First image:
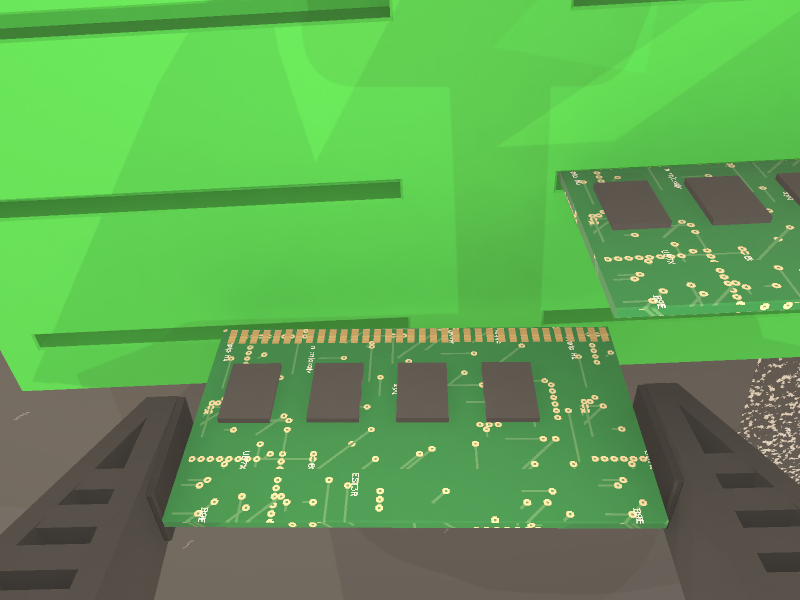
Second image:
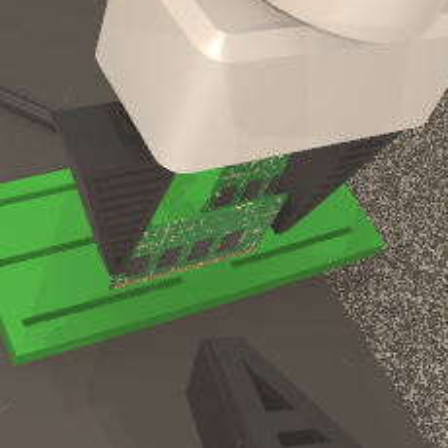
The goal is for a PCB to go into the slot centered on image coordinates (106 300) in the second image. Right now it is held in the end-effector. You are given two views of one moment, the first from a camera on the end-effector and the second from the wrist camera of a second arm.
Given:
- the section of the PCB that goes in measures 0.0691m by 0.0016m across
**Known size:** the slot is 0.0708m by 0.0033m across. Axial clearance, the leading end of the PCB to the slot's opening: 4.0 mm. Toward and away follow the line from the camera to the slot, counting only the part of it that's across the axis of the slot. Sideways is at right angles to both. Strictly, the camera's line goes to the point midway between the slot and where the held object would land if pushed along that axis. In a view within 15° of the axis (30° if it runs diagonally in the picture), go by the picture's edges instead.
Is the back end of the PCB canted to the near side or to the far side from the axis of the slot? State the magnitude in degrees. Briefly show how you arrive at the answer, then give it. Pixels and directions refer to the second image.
If it were straight, the PCB would be seen about 38° from end-on
It's seen about 36° from end-on
Its back end leans 38 - 36 = 2° to the near side, so its leading end points to the far side
Answer: 2 degrees to the near side

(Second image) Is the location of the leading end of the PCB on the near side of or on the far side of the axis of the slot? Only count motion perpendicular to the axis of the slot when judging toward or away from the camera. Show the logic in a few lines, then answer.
The second image: leading end at [184, 269], slot at [106, 300]
The first image: leading end at [414, 330], slot at [221, 333]
Let g be the gap along the axis, d the offset away from the second image's camera, and s the offset to the right in the second image
s ≈ 23.4 mm
In the second image it looks 24.0 mm out along the axis: 0.56 g + 0.83 d - 0.05 s = 24.0
In the first image it looks -9.6 mm out along the axis: 0.67 g - 0.68 d + 0.29 s = -9.6
Solving: g = 3.8 mm, d = 27.8 mm
Answer: far side

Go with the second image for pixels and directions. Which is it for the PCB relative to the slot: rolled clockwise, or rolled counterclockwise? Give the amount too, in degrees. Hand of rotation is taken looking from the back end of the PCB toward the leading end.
1 degree clockwise
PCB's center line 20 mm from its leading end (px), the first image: [413, 414]
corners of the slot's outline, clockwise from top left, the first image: [33, 335], [408, 318], [408, 331], [39, 348]
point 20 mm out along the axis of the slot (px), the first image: [197, 412]
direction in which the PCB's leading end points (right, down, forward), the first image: [0.02, -0.63, 0.77]
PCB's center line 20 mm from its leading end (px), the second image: [198, 242]
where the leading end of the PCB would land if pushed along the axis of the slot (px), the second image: [182, 274]
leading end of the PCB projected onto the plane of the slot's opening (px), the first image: [413, 316]

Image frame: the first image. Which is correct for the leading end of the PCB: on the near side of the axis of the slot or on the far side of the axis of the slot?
near side

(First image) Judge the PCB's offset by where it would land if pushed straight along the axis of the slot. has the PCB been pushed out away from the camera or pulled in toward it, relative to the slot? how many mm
pulled in toward the camera, 10.2 mm

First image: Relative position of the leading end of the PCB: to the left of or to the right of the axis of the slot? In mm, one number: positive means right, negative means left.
35.0

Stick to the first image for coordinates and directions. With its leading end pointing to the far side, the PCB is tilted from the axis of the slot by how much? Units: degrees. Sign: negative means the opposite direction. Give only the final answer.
-2
